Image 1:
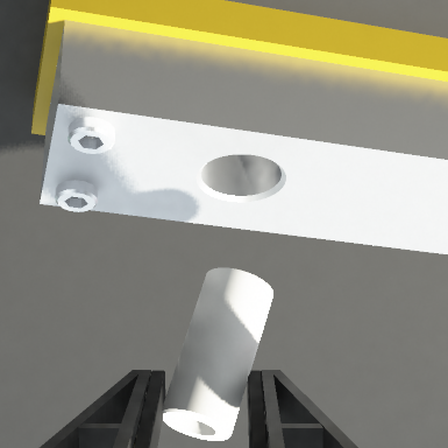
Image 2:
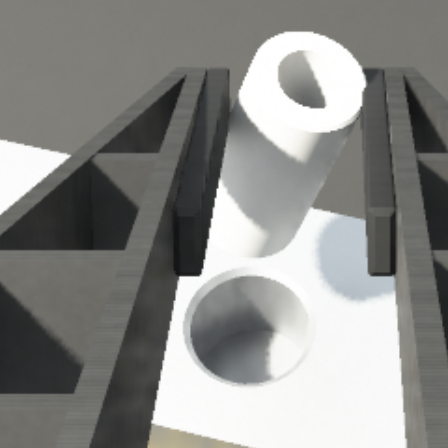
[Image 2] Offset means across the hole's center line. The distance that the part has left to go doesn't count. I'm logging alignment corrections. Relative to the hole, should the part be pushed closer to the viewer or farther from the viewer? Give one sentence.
It should be pushed closer to the viewer.
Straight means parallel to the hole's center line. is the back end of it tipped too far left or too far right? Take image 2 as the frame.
right
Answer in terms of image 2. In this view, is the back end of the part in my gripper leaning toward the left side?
No
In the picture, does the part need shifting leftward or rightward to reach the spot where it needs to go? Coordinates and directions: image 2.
It needs shifting leftward.
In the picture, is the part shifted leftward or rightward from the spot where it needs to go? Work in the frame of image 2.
It's shifted rightward.
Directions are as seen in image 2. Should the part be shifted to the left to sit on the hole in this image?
Yes
